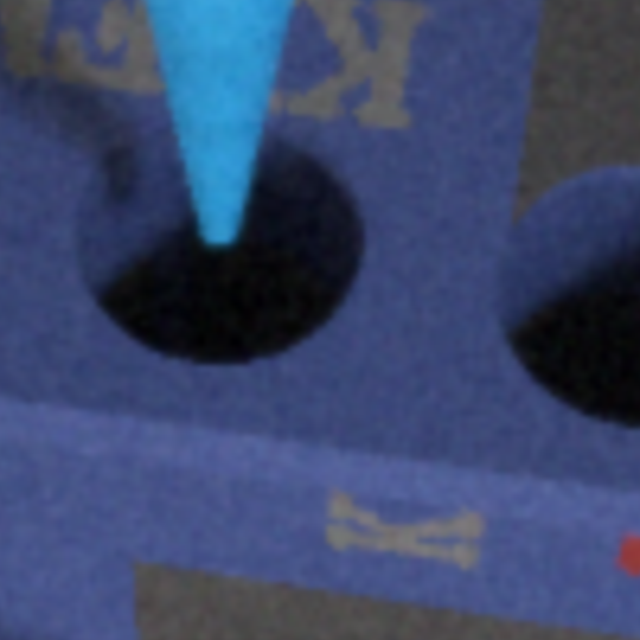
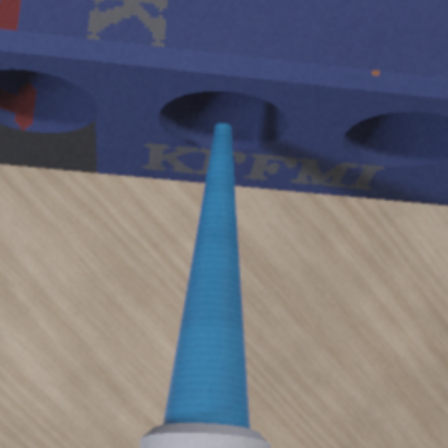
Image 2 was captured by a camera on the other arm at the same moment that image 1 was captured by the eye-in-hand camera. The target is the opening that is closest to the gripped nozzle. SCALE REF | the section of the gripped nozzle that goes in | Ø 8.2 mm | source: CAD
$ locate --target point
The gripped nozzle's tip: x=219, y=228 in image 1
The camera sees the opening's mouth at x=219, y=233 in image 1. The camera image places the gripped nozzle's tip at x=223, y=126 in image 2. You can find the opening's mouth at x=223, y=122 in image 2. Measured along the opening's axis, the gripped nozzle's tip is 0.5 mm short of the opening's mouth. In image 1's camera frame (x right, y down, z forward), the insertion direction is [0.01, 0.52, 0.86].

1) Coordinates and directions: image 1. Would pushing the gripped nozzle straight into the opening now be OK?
Yes. It's lined up and straight, so push it straight in.
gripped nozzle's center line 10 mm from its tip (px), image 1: x=219, y=121
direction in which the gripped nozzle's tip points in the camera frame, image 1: [0.01, 0.52, 0.86]
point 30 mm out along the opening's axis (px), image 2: x=207, y=414
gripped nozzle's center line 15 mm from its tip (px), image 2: x=215, y=266
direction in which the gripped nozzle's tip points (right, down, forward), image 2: [0.04, -0.95, 0.30]
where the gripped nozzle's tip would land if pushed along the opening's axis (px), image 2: x=223, y=122
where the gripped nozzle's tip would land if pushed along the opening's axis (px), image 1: x=219, y=233
